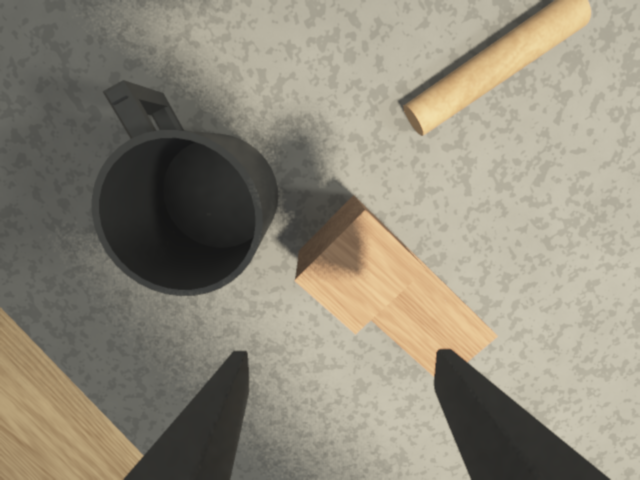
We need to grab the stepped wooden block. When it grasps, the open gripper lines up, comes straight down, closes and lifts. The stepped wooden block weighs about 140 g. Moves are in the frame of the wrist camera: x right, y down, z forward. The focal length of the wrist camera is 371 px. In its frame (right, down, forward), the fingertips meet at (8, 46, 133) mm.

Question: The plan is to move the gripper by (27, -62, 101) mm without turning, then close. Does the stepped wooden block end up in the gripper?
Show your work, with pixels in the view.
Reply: Open fingertips: (323, 215) and (428, 215)
Their height above the table: 32 mm
Way in: clear.
The fingers overlap it by 29 mm from their tips.
They meet a corner or a slope.
That's too steep for friction to hold.
Answer: No

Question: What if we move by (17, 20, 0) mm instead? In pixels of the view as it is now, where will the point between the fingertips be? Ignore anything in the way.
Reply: (390, 423)

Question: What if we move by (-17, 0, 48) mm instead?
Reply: (301, 334)
